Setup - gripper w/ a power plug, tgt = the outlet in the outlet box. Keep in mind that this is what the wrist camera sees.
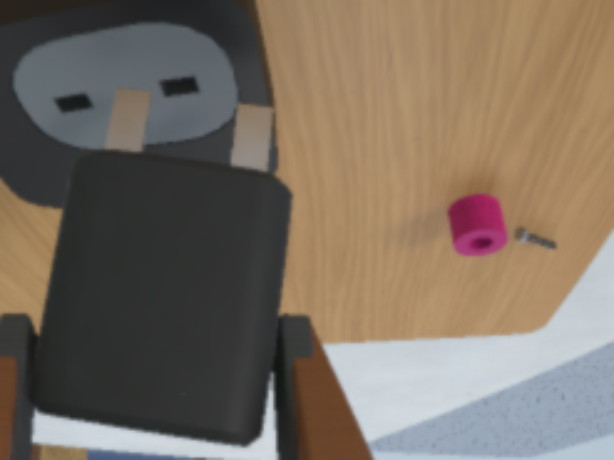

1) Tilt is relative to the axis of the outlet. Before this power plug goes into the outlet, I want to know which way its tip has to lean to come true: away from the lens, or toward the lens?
Away from the lens
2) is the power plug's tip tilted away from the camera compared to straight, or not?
no
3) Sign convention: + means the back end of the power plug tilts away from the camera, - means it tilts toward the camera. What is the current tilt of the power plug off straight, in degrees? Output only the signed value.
+13
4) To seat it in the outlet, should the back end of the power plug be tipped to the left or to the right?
right
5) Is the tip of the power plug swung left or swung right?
It's swung right.
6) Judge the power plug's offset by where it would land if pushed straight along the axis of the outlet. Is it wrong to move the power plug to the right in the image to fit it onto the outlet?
Yes
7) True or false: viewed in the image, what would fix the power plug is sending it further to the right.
False
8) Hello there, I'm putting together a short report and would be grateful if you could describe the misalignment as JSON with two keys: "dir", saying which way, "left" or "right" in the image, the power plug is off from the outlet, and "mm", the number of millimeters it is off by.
{"dir": "right", "mm": 13.2}
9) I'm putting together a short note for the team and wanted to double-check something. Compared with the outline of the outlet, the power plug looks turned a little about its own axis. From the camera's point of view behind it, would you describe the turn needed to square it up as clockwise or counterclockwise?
Counterclockwise
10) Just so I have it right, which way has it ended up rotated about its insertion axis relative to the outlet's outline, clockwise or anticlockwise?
Clockwise
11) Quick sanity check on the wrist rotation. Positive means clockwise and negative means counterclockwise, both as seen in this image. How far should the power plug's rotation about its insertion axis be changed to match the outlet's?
-15°
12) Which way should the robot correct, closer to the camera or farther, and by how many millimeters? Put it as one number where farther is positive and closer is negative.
+7.5 mm
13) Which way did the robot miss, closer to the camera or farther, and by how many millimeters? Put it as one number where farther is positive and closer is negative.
-7.5 mm
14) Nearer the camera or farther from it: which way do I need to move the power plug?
Farther from it.
